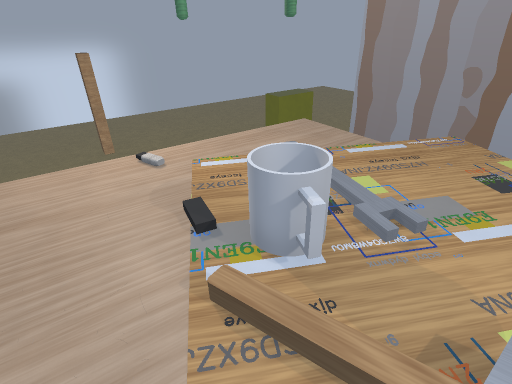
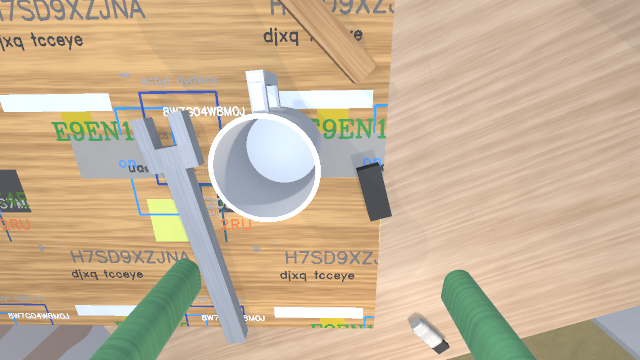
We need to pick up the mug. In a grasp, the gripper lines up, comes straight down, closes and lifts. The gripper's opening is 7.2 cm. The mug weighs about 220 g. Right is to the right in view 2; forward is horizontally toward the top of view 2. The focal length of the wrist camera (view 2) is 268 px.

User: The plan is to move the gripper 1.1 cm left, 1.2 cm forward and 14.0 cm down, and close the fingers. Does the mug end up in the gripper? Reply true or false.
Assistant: true

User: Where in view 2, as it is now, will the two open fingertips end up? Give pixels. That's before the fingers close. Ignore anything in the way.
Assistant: (265, 147) and (356, 150)
